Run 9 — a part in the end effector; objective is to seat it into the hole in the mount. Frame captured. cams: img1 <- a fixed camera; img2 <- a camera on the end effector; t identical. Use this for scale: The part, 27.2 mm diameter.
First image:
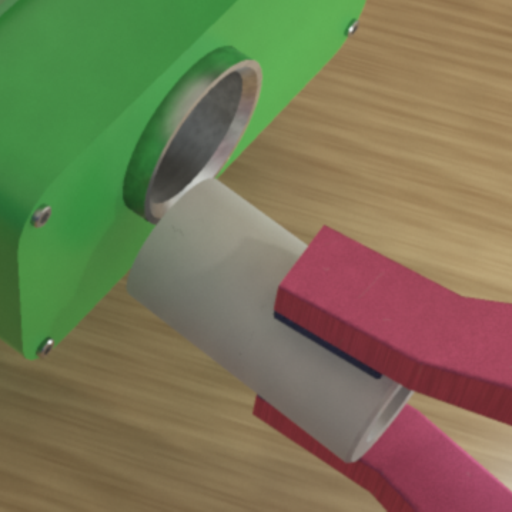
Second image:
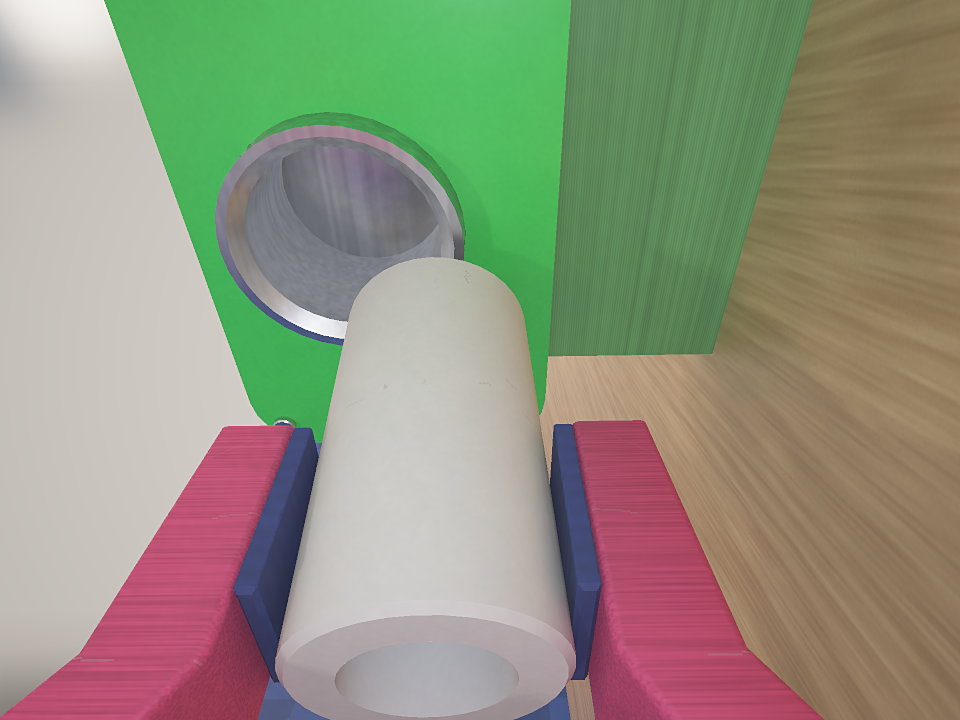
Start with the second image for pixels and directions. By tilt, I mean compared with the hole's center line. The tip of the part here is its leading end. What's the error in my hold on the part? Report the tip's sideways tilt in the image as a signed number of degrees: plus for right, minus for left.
-3°
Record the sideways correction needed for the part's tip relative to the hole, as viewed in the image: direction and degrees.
Right, 3°
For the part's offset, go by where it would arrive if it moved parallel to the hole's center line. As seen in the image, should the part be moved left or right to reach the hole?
Left
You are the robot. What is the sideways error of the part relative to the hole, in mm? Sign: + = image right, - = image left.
+16.5 mm
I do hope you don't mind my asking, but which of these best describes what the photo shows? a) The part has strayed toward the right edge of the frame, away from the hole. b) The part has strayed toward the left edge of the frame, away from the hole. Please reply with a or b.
a
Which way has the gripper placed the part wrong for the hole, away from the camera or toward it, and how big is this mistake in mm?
Away from the camera, 8.5 mm.
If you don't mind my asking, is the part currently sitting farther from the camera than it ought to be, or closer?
farther
